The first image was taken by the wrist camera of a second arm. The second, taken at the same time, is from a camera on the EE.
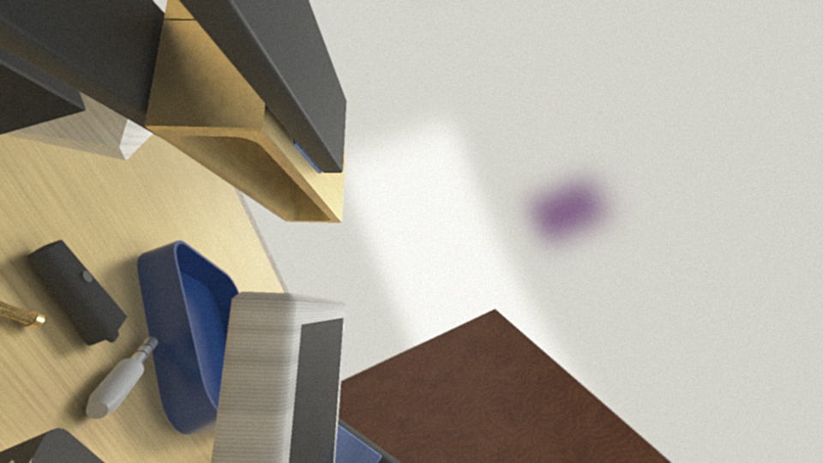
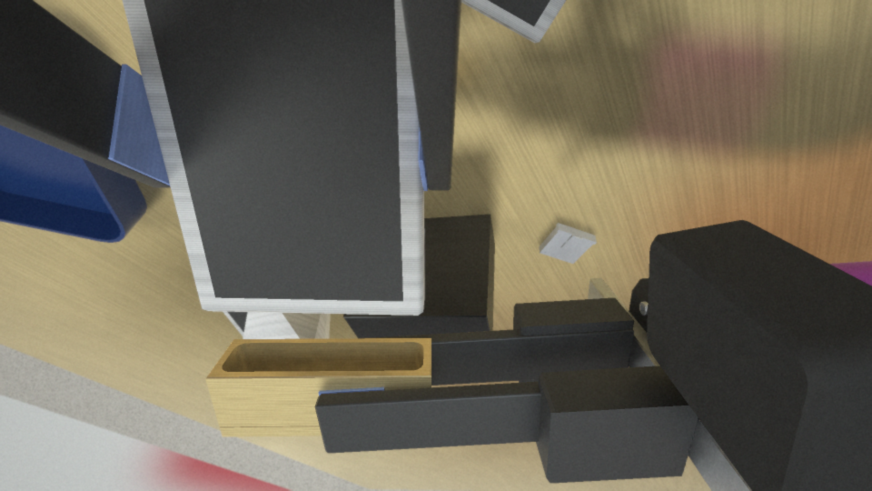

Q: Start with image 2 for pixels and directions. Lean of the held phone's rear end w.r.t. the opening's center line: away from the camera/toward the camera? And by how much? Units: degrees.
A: away, 1°
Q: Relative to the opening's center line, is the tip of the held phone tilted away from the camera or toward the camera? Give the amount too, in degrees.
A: toward, 1°
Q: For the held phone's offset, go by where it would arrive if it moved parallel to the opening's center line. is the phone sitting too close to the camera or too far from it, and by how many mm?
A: too close to the camera, 10.9 mm
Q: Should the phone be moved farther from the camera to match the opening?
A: Yes
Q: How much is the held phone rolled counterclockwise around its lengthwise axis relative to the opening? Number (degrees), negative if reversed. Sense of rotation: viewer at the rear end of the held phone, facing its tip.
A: -2
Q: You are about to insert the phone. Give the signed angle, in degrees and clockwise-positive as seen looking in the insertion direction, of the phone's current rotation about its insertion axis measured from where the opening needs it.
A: +2°
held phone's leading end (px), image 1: [307, 297]
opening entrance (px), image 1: [277, 192]
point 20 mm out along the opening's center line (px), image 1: [269, 270]
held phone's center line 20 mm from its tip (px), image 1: [299, 387]
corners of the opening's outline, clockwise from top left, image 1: [169, 135], [253, 137], [332, 221], [290, 220]
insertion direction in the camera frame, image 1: [0.03, -0.98, 0.20]
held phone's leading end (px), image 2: [316, 305]
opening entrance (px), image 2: [326, 356]
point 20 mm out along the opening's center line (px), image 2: [319, 304]
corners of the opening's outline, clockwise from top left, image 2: [237, 343], [423, 341], [423, 370], [217, 371]
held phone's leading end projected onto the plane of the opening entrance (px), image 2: [326, 378]
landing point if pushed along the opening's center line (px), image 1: [316, 190]
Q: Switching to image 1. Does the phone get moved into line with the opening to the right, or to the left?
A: left
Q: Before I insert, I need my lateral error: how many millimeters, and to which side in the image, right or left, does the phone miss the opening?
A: 9.3 mm, right
